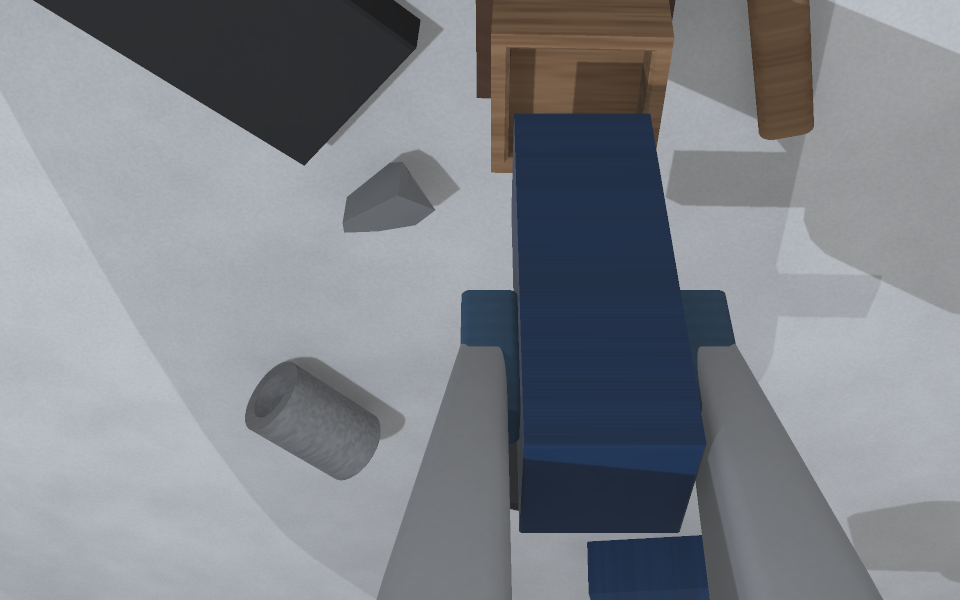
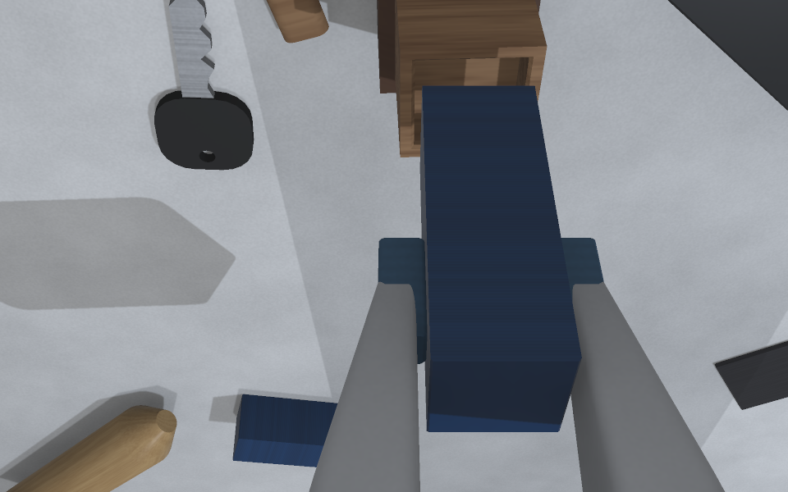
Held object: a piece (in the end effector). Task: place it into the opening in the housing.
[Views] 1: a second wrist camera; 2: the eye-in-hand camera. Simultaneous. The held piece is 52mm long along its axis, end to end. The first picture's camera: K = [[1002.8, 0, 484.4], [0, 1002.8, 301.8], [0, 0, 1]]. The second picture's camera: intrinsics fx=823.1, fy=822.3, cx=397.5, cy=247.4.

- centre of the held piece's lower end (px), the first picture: x=577, y=163
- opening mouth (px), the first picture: x=576, y=109
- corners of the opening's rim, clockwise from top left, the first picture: x=510, y=50, x=652, y=53, x=636, y=163, x=508, y=159
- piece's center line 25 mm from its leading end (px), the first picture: x=589, y=300
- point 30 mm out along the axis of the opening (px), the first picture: x=581, y=261
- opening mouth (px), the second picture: x=469, y=105
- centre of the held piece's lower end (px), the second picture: x=474, y=127
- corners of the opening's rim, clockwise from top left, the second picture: x=415, y=62, x=529, y=59, x=517, y=143, x=414, y=146
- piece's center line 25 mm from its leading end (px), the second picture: x=484, y=239
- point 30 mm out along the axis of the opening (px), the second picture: x=487, y=233
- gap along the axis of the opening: 9 mm
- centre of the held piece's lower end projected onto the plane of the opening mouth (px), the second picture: x=469, y=93
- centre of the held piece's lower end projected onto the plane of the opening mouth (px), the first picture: x=576, y=123
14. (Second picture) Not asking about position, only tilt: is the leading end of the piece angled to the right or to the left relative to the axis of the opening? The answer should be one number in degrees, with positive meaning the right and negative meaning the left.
2
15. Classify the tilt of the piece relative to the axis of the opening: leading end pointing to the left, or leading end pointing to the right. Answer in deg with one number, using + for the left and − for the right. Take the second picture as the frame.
-2
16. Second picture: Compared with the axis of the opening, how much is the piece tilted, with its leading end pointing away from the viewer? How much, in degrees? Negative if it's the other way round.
1
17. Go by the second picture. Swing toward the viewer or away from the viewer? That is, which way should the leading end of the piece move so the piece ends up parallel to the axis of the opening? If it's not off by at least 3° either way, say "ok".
ok
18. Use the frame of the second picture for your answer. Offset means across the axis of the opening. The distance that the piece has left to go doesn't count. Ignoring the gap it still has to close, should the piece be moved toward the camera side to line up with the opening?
No
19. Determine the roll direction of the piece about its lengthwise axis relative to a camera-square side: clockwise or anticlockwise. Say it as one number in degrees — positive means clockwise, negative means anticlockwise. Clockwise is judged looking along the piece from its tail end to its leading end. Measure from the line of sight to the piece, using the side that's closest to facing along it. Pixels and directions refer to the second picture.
8
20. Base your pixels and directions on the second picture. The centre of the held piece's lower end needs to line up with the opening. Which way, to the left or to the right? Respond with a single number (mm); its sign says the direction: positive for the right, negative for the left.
0
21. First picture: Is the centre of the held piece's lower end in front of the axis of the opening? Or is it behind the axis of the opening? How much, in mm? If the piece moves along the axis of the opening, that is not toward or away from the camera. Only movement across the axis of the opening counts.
3 mm behind
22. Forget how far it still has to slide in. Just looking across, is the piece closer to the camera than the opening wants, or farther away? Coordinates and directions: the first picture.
farther away
